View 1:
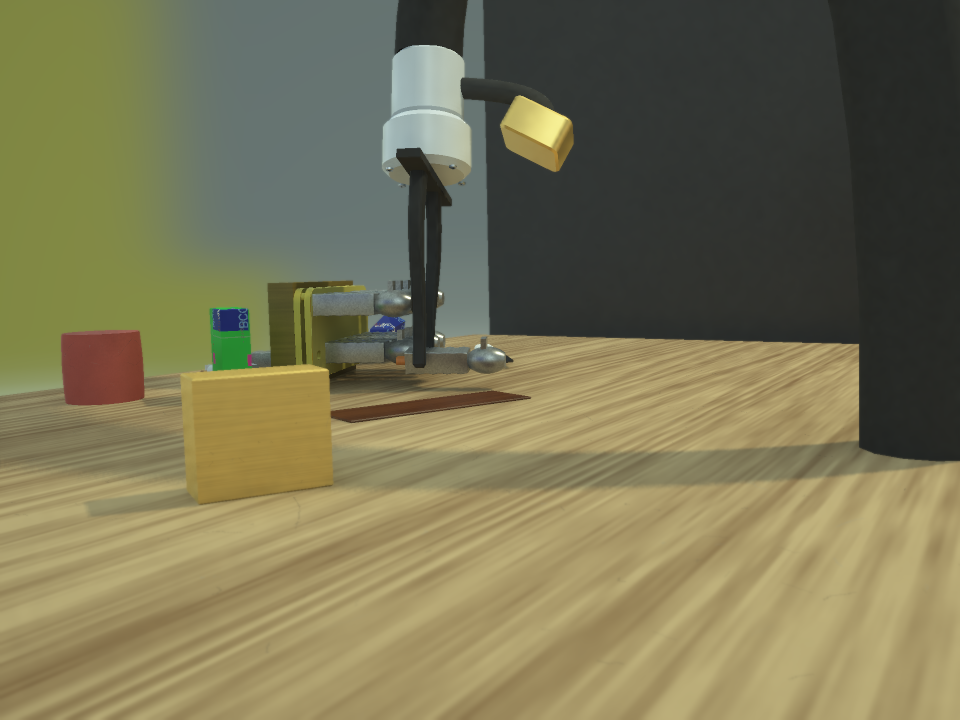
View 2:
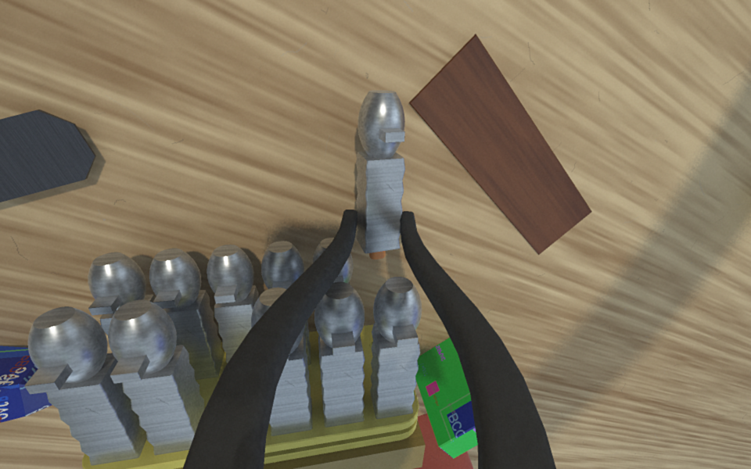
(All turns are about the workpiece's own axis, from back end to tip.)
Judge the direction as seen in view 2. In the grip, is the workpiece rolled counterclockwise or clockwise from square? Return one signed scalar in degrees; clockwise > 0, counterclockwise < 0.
-20
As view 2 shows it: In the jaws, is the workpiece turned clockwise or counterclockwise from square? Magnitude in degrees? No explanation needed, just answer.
20 degrees counterclockwise
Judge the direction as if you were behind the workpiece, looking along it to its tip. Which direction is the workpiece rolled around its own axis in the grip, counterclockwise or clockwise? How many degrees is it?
20 degrees counterclockwise
